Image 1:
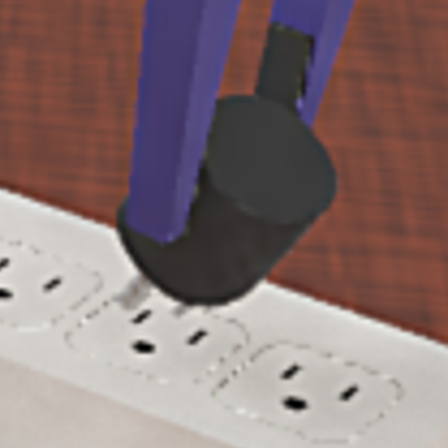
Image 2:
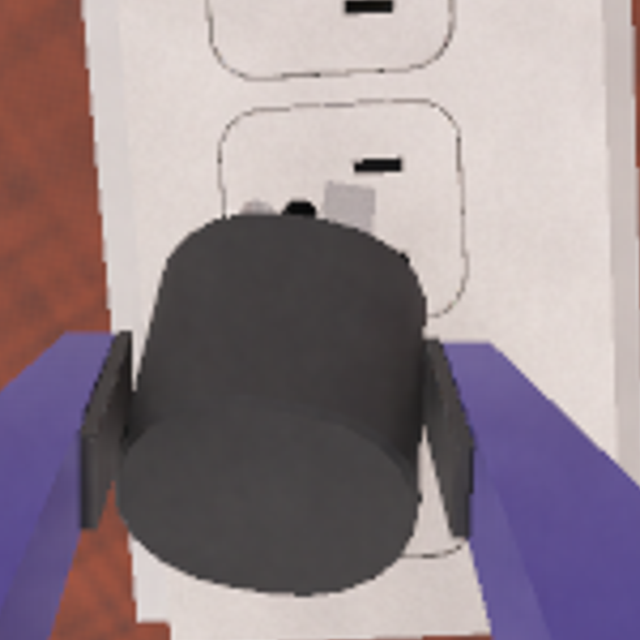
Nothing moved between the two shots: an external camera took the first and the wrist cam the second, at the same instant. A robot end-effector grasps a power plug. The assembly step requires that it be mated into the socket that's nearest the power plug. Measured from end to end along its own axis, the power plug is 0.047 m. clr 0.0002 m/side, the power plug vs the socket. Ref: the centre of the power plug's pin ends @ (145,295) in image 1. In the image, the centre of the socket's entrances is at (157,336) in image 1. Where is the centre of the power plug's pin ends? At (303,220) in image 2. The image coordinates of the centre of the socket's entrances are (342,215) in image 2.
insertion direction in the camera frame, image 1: [-0.01, 0.86, 0.52]
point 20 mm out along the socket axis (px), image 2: (343,243)
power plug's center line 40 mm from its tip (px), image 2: (271,454)
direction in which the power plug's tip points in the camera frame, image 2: [0.11, -0.62, 0.78]
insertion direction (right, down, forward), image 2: [0.05, -0.17, 0.98]
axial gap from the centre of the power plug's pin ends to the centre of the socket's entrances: 11 mm
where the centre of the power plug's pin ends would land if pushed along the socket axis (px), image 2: (305,205)
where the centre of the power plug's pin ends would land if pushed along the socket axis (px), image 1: (138,343)
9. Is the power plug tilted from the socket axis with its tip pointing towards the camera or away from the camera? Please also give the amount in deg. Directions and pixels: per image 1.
away, 18°
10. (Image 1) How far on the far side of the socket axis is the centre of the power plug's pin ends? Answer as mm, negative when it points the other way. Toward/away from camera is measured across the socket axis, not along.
-4
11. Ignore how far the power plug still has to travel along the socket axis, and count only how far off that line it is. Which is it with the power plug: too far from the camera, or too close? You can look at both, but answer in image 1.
Too close to the camera, 4 mm.
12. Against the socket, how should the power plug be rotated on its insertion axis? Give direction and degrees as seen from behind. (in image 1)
Anticlockwise 13°
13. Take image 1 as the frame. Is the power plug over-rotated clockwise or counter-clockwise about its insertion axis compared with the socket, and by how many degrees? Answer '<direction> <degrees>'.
clockwise 13
